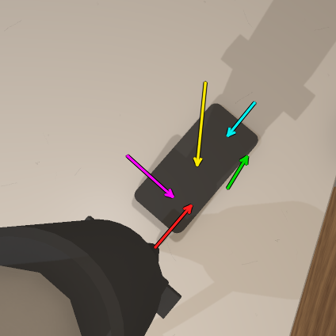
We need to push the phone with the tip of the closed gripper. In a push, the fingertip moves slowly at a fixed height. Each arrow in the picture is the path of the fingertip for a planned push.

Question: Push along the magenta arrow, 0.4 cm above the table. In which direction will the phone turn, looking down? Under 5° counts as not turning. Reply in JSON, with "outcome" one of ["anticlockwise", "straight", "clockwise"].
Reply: {"outcome": "anticlockwise"}
